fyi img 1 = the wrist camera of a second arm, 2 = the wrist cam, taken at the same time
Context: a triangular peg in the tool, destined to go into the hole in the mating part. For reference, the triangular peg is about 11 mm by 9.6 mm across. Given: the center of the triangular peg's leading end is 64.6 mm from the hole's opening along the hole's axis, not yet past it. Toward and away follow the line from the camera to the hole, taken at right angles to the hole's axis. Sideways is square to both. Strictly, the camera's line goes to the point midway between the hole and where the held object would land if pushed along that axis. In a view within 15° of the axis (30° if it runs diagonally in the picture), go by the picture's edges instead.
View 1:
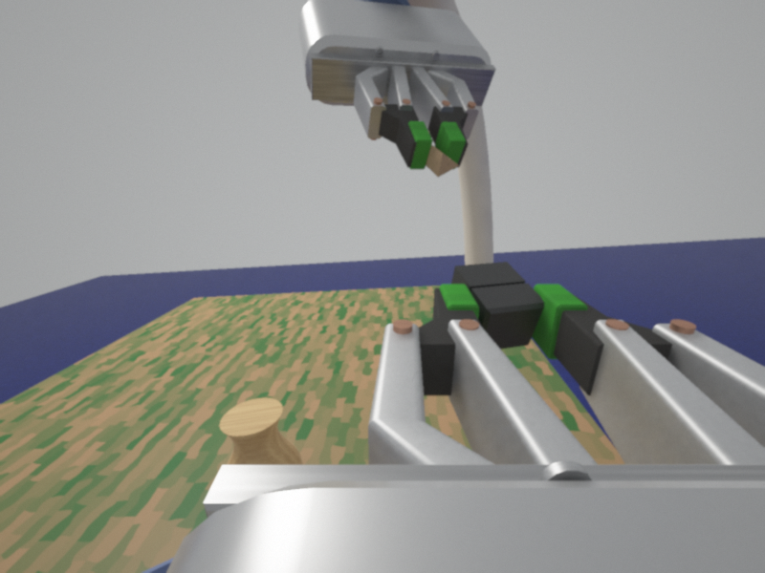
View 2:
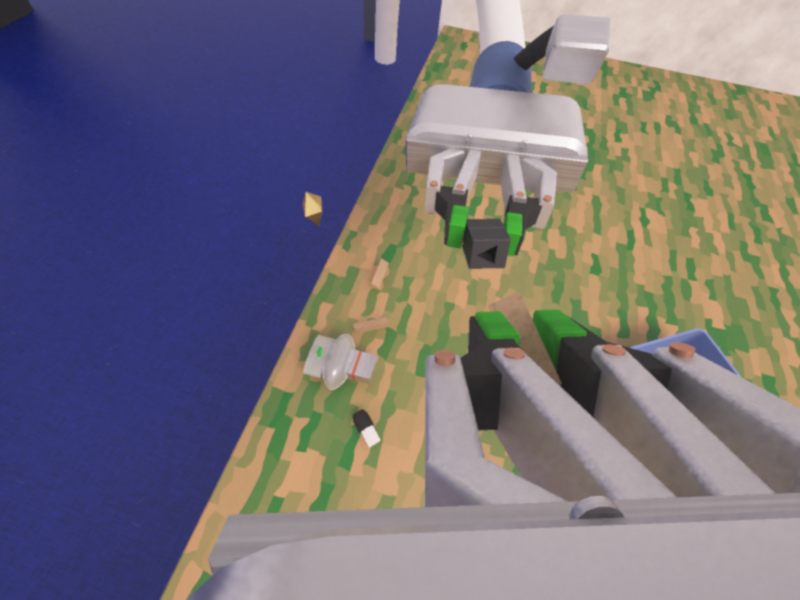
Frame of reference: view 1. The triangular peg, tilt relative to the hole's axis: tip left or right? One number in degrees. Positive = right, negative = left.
0
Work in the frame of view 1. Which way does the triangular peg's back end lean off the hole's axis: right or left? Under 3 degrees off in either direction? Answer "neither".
neither
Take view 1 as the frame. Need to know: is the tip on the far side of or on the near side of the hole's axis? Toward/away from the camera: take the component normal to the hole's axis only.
Near side
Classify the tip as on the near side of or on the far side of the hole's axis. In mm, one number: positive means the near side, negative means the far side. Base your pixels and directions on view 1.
5.7
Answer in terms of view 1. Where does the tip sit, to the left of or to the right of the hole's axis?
Right
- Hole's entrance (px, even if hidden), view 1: (475, 284)
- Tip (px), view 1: (446, 165)
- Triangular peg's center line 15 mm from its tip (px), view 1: (435, 156)
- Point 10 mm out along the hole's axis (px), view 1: (463, 268)
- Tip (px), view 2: (506, 304)
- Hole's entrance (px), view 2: (489, 254)
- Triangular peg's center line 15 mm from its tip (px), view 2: (519, 335)
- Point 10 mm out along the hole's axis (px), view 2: (494, 265)
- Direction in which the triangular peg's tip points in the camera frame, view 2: [-0.03, -0.63, 0.78]
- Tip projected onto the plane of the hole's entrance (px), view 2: (471, 217)
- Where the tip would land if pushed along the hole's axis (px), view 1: (521, 227)
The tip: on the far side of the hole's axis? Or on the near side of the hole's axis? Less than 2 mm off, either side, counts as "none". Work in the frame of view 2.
Near side
